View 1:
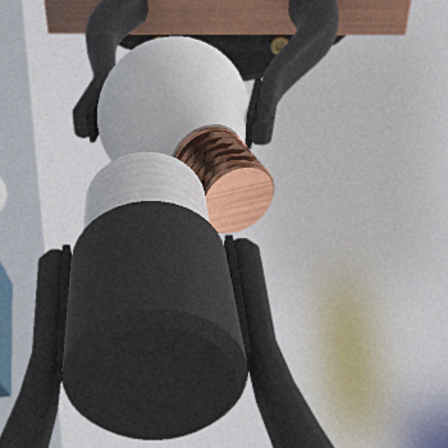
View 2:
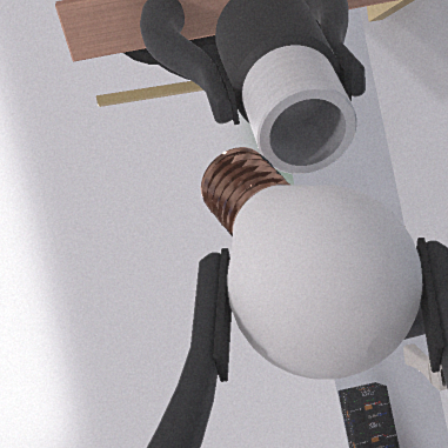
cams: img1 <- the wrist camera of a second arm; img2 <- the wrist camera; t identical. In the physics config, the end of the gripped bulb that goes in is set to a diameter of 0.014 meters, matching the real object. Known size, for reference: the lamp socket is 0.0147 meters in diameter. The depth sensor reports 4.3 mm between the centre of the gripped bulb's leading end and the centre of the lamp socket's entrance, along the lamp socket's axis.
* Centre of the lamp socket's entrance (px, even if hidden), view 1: (144, 204)
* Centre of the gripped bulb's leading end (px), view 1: (237, 201)
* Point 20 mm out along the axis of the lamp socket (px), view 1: (141, 144)
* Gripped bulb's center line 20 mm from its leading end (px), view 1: (193, 144)
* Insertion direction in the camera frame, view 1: [-0.02, 0.64, -0.77]
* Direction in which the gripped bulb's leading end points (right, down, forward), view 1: [0.27, 0.62, -0.73]
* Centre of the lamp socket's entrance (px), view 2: (308, 133)
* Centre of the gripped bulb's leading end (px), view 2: (233, 179)
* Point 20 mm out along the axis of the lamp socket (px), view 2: (337, 202)
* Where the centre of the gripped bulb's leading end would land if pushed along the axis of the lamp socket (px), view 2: (229, 165)
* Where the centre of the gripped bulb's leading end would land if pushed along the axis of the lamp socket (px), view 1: (241, 215)

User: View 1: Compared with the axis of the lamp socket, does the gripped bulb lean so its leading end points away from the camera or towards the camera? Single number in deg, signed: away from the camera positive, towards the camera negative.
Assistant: 4.2

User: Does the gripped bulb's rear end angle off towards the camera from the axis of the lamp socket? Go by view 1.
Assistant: Yes

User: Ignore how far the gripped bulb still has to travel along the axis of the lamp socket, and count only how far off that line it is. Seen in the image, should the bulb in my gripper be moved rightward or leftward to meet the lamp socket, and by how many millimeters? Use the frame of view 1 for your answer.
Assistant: Leftward, 14.9 mm

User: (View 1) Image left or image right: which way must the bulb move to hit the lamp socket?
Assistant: Image left

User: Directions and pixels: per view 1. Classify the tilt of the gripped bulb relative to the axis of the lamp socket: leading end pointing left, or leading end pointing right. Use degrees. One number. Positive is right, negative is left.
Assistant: 16.3

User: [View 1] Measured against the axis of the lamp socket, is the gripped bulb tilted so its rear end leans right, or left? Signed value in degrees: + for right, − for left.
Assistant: -16.3

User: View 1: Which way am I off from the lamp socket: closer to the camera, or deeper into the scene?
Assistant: Deeper into the scene.
